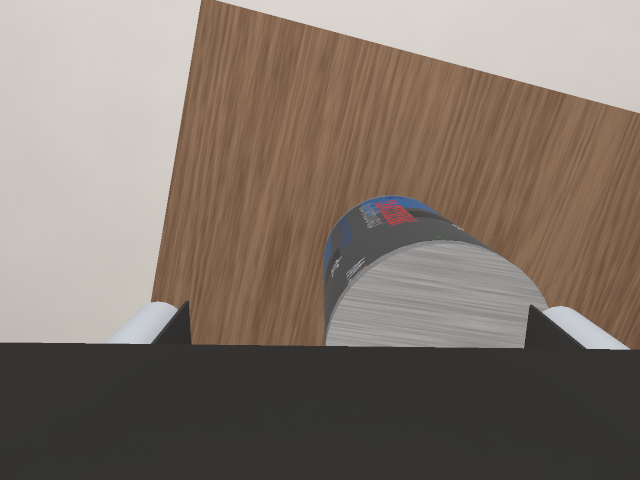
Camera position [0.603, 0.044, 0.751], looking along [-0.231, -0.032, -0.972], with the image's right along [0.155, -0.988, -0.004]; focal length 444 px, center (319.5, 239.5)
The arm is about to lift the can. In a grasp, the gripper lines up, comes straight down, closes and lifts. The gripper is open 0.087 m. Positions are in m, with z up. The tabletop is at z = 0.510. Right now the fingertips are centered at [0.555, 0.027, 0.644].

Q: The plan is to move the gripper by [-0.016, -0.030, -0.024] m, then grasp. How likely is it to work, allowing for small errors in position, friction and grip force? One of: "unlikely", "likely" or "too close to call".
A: too close to call

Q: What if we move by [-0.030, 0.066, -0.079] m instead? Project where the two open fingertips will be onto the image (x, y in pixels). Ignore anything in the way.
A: [88, 294] and [284, 296]

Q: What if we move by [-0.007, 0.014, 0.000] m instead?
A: [133, 348] and [464, 352]

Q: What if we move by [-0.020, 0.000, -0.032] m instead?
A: [212, 343] and [467, 346]

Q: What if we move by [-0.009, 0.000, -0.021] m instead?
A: [207, 329] and [487, 332]

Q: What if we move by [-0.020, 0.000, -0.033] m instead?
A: [213, 343] and [467, 346]

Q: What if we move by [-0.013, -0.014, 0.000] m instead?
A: [237, 381] and [562, 385]

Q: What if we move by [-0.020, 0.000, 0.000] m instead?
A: [184, 398] and [505, 402]
